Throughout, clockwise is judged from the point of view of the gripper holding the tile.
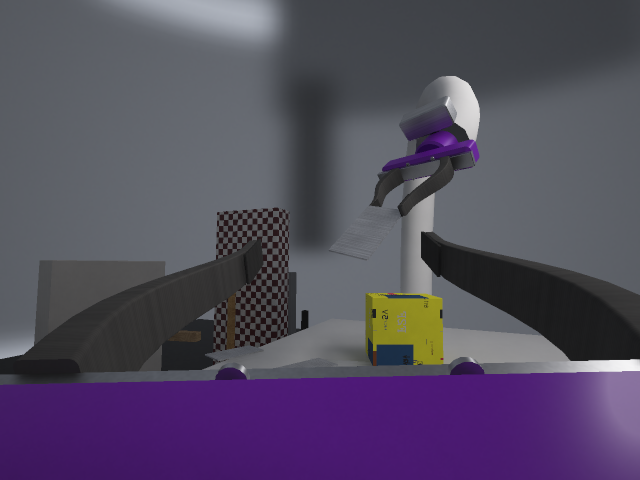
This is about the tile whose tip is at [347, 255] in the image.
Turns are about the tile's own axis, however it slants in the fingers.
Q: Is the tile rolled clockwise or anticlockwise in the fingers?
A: anticlockwise
